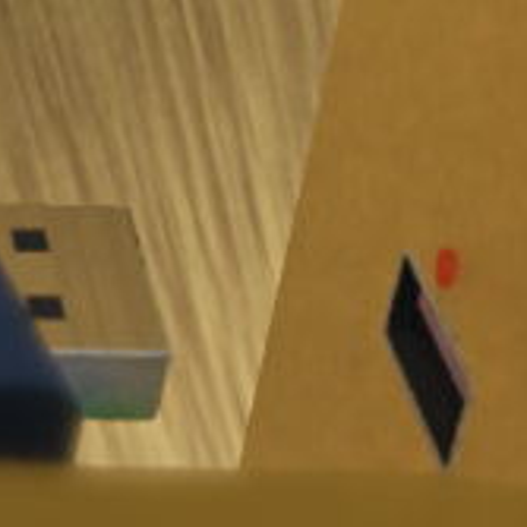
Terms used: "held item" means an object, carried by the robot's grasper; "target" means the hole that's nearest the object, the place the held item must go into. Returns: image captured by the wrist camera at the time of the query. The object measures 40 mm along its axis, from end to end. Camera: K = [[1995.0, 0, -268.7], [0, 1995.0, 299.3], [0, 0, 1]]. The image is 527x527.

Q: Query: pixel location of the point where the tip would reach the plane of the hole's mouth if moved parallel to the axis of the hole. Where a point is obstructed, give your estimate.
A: (429, 326)
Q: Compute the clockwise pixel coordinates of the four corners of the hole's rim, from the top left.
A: (405, 251), (471, 387), (446, 471), (385, 330)
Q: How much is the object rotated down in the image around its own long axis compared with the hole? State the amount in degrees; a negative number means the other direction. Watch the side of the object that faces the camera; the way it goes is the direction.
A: 6.9
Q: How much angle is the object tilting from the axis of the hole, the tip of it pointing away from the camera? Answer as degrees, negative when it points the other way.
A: 3.4
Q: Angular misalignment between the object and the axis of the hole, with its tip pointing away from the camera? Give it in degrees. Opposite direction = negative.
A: 3.4
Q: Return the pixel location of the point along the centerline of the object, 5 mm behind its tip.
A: (44, 308)
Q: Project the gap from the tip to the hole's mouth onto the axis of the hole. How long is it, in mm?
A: 14.5 mm
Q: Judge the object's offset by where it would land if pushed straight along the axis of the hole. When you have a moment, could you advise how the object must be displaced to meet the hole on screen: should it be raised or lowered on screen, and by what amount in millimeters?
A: Lowered, 1.6 mm
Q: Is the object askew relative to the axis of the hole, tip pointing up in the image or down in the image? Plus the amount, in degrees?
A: up, 1.8°
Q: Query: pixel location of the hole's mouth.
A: (425, 357)
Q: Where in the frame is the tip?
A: (142, 310)
